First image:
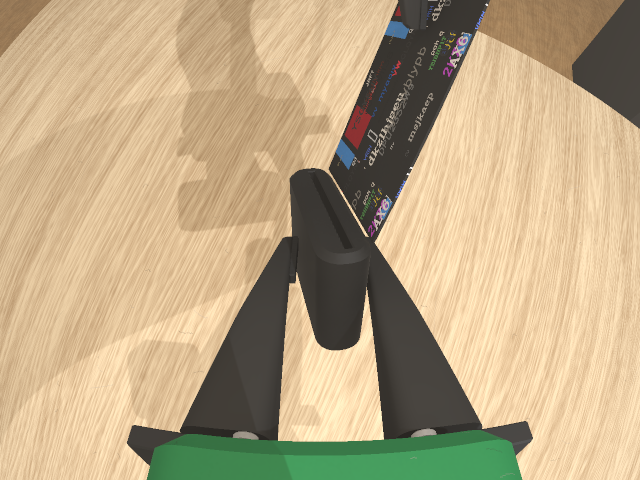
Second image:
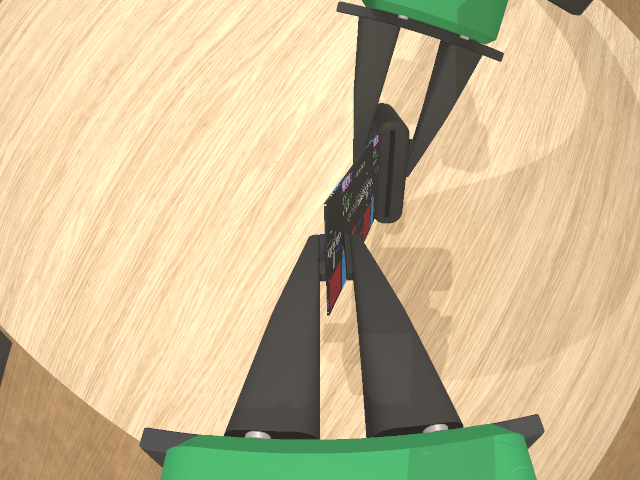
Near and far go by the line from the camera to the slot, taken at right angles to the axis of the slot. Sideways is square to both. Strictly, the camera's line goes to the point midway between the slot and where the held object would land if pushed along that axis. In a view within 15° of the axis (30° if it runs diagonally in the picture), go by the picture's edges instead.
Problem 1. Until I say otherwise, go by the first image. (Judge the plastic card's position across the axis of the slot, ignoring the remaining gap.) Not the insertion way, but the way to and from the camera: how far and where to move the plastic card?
1 mm closer to the camera
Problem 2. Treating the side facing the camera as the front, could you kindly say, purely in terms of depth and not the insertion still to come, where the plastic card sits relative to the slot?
Behind it
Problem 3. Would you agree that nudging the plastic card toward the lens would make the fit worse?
No
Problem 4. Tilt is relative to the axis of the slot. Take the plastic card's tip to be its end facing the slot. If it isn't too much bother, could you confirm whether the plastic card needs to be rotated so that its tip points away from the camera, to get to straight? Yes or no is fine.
Yes
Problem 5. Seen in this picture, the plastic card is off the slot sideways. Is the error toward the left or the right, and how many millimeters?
Toward the right, 7 mm
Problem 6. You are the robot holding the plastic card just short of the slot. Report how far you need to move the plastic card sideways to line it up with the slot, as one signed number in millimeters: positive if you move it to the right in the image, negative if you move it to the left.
-7 mm
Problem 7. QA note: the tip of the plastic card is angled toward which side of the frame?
Left
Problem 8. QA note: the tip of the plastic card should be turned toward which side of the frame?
Right
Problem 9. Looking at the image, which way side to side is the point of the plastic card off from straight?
Left
